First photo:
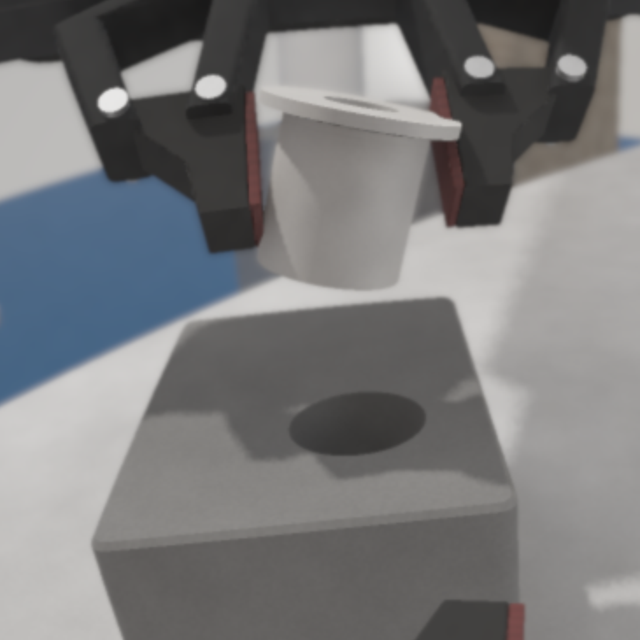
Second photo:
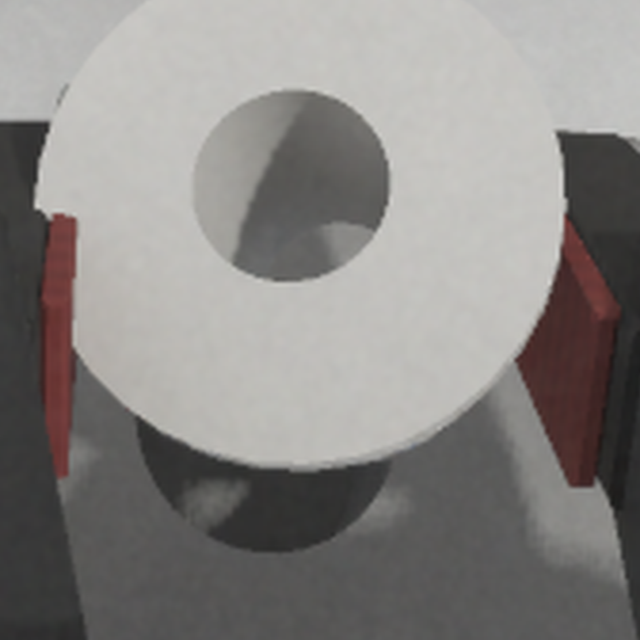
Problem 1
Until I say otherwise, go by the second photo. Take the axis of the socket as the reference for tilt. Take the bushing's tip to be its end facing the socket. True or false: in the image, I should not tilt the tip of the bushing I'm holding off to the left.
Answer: False
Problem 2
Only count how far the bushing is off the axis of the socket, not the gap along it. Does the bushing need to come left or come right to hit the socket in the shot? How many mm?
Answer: Left, 2.4 mm
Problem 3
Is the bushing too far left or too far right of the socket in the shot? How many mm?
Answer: Right, 2.4 mm
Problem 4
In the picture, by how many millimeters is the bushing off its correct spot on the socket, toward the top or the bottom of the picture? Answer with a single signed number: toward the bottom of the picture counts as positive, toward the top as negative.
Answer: -2.1 mm
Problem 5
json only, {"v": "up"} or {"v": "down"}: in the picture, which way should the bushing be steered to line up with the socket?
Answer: {"v": "down"}
